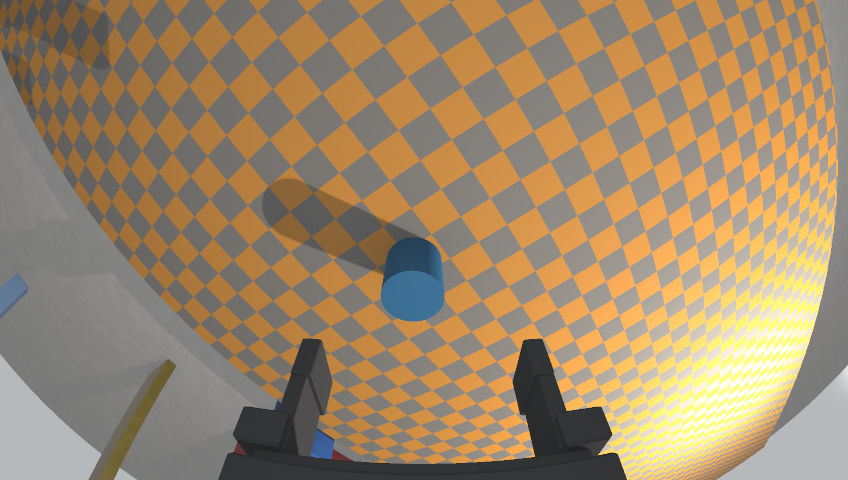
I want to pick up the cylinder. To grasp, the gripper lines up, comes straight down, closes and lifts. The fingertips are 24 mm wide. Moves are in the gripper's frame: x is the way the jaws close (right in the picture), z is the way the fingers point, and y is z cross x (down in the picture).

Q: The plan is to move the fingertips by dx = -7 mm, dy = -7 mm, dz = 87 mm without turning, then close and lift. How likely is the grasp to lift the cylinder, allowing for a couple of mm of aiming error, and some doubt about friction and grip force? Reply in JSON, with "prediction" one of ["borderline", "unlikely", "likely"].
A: {"prediction": "unlikely"}

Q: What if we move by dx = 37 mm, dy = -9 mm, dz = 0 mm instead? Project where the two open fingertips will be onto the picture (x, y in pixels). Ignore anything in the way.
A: [417, 349] and [602, 340]

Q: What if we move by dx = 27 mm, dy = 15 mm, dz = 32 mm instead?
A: [400, 337] and [550, 333]

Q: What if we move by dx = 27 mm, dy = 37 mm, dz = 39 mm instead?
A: [402, 357] and [538, 353]

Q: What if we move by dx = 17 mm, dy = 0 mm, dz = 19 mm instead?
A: [373, 332] and [544, 329]
